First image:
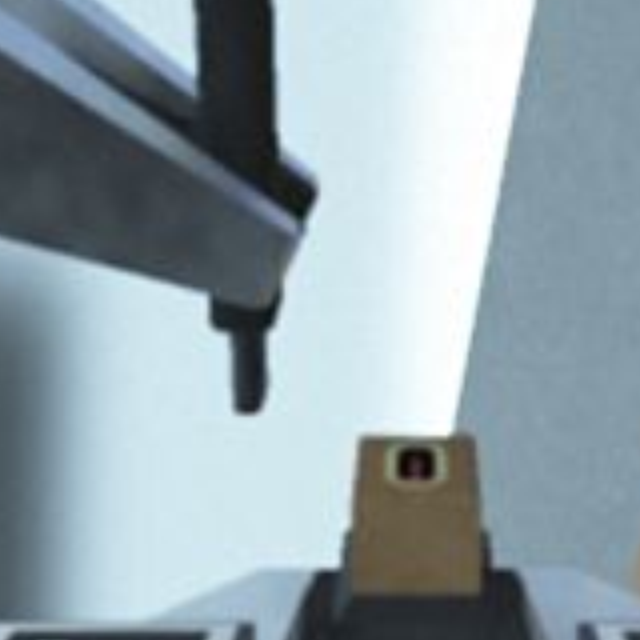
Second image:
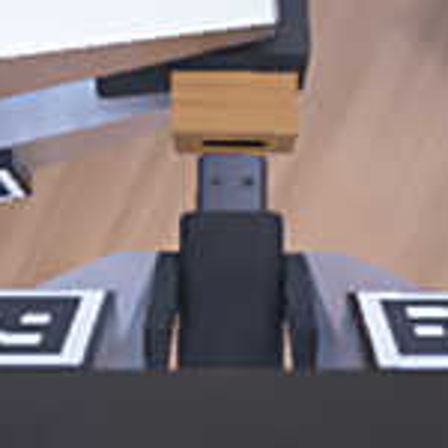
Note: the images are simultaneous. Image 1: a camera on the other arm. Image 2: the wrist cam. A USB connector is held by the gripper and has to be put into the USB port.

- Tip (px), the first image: (251, 401)
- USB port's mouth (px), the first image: (416, 464)
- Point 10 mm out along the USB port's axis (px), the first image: (416, 345)
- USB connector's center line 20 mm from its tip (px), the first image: (241, 149)
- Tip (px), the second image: (232, 156)
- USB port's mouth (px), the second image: (234, 143)
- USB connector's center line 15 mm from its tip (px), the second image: (231, 282)
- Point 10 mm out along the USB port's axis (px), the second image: (233, 218)
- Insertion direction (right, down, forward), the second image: [0.00, -0.97, 0.23]
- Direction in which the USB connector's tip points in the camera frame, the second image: [0.00, -0.97, 0.23]
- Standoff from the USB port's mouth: 5.5 mm
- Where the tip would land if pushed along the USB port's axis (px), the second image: (232, 112)
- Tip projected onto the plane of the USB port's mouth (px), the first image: (253, 465)
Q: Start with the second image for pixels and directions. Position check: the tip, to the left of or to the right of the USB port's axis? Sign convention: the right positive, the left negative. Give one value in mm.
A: -0.3
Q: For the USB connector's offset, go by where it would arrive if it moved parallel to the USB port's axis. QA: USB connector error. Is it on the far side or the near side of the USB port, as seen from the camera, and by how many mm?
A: Near side, 13.3 mm
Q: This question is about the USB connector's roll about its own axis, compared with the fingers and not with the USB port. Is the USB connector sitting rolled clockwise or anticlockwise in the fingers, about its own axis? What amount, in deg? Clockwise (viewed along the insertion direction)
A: Anticlockwise, 1°
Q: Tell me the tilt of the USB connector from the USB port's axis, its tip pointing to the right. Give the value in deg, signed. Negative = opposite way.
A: 0
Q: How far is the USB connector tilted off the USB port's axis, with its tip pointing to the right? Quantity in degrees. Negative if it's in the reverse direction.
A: 0
